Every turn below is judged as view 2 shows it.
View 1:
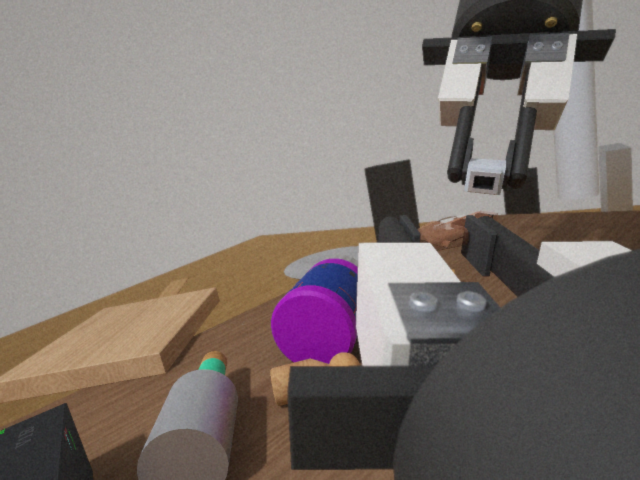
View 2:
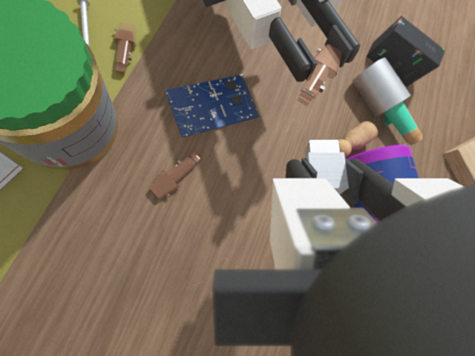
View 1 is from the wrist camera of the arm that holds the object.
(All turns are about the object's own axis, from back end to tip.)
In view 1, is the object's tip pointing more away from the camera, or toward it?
Away
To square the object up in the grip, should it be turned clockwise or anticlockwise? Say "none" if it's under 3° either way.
Anticlockwise
